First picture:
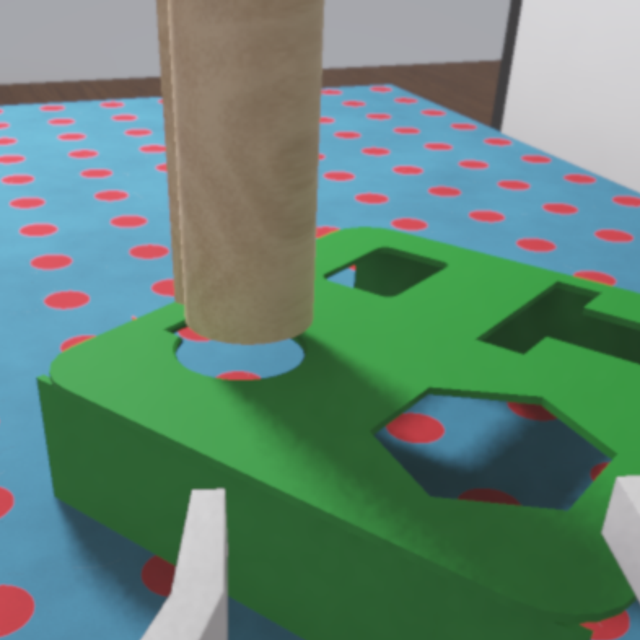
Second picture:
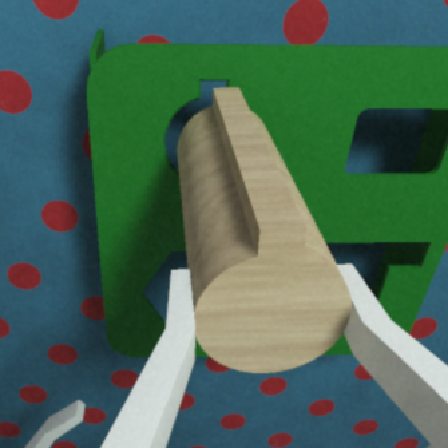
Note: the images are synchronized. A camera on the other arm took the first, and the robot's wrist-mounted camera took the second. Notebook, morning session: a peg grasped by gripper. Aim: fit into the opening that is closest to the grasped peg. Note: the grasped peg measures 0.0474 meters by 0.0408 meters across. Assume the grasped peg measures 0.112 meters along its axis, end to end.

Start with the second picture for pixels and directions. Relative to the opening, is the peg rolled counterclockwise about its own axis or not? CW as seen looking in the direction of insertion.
Yes
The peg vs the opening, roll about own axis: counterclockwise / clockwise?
Counterclockwise
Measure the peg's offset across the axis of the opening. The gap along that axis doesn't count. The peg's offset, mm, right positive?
4.8 mm
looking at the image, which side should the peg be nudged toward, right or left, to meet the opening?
left
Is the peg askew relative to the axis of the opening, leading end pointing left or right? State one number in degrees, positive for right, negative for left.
0.3
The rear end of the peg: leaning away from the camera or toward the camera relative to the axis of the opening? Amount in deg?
Toward, 0.9 degrees
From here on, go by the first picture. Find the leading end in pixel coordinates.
(249, 316)
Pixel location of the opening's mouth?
(240, 347)
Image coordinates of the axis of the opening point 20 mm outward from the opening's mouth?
(240, 288)
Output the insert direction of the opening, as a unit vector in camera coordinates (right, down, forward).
[-0.01, 0.82, 0.58]
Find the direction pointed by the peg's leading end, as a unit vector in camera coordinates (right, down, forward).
[0.00, 0.82, 0.58]
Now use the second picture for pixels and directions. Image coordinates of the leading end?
(223, 150)
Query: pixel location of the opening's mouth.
(210, 143)
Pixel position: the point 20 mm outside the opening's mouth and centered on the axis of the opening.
(214, 161)
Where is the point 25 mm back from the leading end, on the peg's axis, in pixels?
(230, 174)
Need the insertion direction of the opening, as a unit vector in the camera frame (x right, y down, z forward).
[-0.03, -0.60, 0.80]
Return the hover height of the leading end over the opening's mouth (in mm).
8.9 mm
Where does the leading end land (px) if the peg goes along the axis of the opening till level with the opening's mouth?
(220, 142)
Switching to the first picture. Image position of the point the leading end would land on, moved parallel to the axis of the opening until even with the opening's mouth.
(249, 342)
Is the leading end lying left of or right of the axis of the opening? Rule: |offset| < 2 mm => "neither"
Right
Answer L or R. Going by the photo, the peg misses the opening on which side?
R
